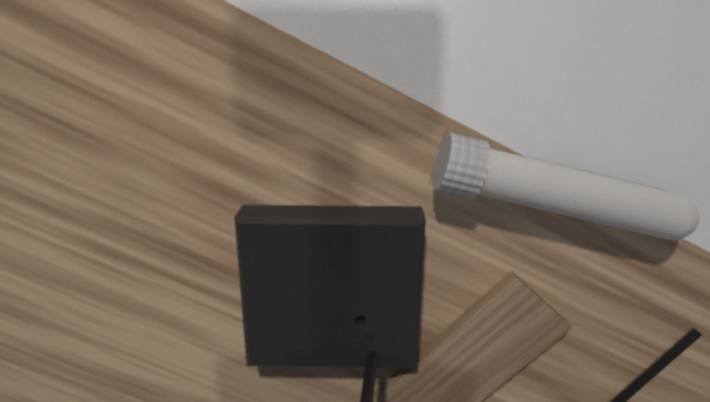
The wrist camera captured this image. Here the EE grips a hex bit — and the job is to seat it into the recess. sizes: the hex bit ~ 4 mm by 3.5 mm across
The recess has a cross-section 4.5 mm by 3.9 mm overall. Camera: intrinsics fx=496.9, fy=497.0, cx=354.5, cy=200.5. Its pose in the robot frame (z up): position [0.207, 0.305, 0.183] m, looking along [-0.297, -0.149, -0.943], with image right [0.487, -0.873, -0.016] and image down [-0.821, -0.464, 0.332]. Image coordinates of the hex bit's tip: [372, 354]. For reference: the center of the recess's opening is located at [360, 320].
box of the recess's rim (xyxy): [354, 315, 366, 324]
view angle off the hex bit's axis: 41°
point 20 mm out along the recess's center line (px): [360, 353]
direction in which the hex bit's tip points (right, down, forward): [0.12, -0.40, 0.91]
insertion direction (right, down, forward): [0.02, -0.33, 0.94]
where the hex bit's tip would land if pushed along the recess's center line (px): [371, 330]
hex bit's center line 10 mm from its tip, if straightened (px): [373, 373]

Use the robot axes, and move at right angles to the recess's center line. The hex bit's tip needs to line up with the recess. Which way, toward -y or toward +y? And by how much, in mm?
6 mm +y

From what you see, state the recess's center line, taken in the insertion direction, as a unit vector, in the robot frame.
[0.00, 0.00, -1.00]

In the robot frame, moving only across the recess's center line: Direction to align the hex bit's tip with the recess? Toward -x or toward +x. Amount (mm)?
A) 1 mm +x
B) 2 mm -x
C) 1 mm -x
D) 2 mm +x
D

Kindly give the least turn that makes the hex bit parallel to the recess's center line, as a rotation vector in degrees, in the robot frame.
[3, 7, 0]

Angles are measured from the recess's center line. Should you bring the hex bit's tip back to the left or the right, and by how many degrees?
The left, 6°

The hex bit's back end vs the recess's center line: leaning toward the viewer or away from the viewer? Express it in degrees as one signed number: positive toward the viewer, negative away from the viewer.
-4

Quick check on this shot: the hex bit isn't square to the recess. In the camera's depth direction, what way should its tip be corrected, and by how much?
Away from the camera, 4°

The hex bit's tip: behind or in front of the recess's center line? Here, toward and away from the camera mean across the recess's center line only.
behind
